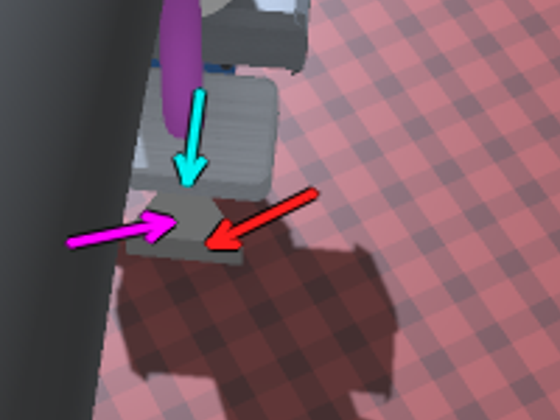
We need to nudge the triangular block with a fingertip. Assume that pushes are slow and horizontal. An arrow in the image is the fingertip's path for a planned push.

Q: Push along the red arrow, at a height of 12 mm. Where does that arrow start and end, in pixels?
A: From (312, 193) to (211, 243)

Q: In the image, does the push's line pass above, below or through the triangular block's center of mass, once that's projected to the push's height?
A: Below it

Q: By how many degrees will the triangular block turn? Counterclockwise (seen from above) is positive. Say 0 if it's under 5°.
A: -34
